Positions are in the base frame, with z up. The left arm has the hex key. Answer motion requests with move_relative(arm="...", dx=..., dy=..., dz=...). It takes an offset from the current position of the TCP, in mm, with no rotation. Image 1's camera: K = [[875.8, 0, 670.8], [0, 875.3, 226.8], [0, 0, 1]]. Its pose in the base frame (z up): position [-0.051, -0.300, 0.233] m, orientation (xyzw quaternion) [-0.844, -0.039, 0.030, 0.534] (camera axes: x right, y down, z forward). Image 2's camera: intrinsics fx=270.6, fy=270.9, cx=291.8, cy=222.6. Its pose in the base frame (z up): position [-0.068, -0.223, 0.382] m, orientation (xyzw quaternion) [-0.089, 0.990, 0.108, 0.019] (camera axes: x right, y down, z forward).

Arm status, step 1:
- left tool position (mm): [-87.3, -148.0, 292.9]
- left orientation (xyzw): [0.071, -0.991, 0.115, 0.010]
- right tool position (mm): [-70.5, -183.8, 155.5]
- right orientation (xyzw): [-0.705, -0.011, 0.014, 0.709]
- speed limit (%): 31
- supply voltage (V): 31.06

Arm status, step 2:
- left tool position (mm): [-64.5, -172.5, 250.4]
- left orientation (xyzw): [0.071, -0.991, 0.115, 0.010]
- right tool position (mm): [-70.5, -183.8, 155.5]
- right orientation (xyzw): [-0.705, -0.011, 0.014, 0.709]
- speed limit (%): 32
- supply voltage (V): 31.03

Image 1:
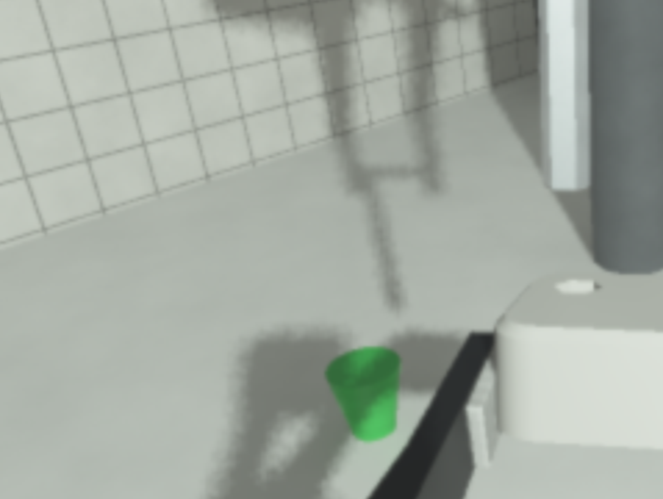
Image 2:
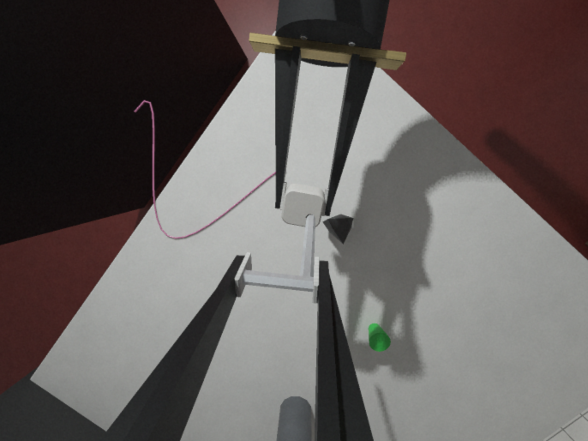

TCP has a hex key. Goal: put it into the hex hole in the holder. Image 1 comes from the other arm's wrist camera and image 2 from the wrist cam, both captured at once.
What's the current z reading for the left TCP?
250.4
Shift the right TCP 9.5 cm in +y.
move_relative(arm="right", dx=0.0, dy=95.0, dz=0.0)
